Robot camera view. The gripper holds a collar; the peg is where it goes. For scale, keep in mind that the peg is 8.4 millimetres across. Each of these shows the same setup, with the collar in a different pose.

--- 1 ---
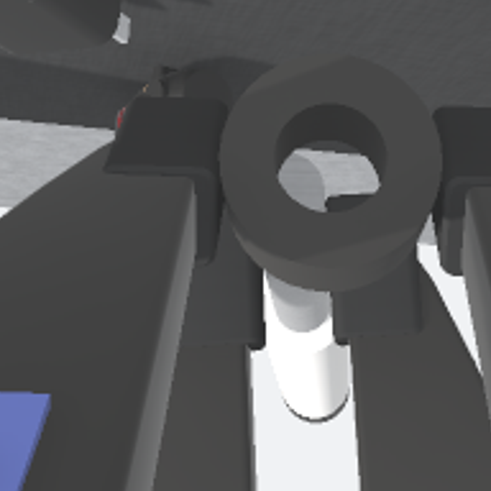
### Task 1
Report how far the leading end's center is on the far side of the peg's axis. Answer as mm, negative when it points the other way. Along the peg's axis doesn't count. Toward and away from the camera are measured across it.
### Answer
-0.7
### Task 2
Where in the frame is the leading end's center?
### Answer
(327, 189)
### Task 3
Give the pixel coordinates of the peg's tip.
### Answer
(284, 190)
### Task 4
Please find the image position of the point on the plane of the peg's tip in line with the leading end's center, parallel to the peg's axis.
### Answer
(327, 192)
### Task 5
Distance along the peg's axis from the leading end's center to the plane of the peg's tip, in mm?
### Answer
1.0 mm

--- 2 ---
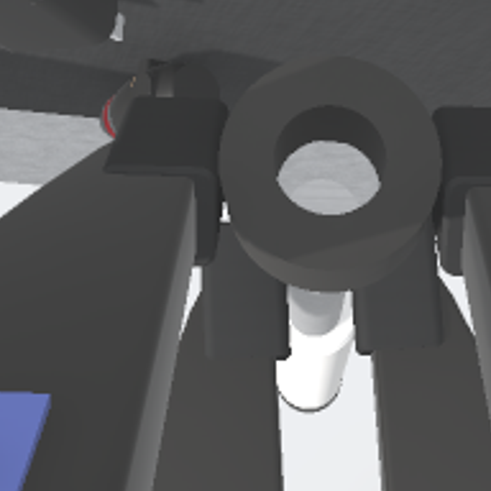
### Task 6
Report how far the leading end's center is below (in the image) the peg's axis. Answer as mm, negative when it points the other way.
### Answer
-0.6
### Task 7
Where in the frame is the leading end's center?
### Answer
(327, 190)
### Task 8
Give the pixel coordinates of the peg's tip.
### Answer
(322, 216)
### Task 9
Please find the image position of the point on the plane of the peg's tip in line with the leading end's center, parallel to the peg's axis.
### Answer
(325, 211)
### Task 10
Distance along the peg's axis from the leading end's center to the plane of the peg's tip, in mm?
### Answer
Hard to tell when looking along the axis: probably 0 to 12 mm. A side view would help.

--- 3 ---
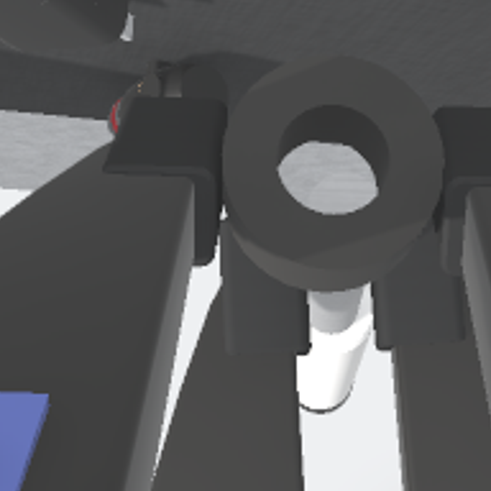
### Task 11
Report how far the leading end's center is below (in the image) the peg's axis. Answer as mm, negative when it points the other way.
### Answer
-0.1
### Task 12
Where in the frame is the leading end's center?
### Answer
(325, 190)
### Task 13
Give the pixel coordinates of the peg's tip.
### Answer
(345, 209)
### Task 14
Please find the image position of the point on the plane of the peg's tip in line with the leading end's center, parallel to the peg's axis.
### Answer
(323, 209)
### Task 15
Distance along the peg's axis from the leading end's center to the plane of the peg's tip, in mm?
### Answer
Hard to tell when looking along the axis: probably 0 to 11 mm. A side view would help.

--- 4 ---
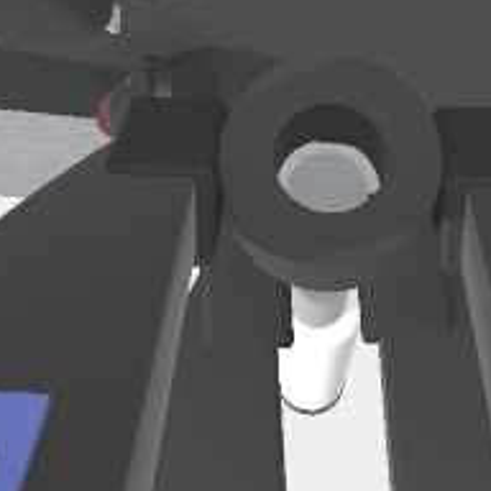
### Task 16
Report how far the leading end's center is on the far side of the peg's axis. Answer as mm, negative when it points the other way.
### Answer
0.0
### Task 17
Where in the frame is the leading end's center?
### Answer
(327, 189)
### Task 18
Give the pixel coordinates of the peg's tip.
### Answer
(327, 190)
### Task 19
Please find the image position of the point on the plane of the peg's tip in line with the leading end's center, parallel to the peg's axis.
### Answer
(327, 190)
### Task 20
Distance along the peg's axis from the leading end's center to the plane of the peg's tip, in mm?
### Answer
0.1 mm

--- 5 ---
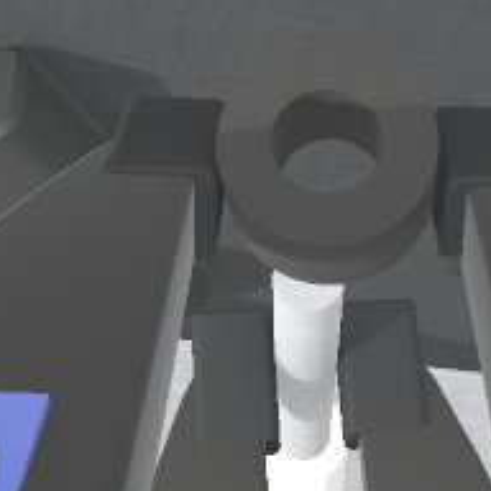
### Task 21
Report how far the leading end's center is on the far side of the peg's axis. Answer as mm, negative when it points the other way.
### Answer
0.7
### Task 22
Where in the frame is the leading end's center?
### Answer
(330, 186)
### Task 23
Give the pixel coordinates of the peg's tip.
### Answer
(308, 277)
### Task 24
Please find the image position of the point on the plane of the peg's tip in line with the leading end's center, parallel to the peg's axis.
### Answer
(325, 272)
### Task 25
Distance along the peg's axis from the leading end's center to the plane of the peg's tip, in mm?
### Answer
21.3 mm

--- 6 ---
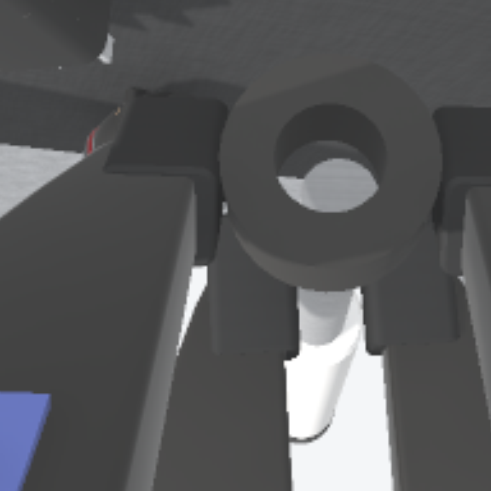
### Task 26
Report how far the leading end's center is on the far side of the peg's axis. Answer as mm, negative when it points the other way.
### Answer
-0.7
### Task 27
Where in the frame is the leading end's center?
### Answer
(327, 189)
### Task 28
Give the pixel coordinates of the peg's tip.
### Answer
(339, 196)
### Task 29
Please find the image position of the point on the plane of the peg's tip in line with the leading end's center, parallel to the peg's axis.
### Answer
(326, 199)
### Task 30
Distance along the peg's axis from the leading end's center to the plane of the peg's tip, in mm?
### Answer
3.4 mm

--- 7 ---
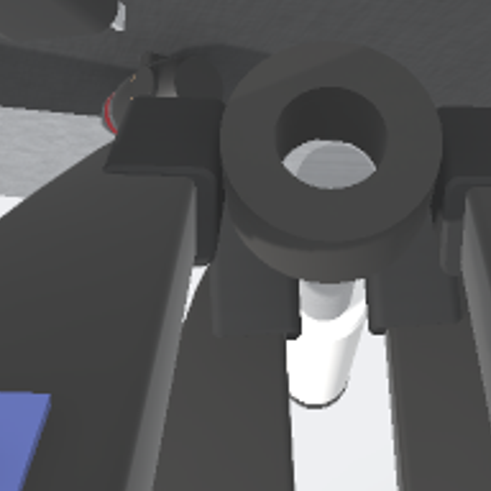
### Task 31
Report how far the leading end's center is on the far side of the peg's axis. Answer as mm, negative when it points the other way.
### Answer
-1.2
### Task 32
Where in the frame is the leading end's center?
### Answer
(327, 185)
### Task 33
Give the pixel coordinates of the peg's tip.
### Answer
(335, 182)
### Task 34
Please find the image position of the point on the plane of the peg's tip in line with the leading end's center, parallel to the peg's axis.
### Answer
(327, 192)
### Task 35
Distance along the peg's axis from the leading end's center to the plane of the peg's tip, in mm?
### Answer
2.4 mm
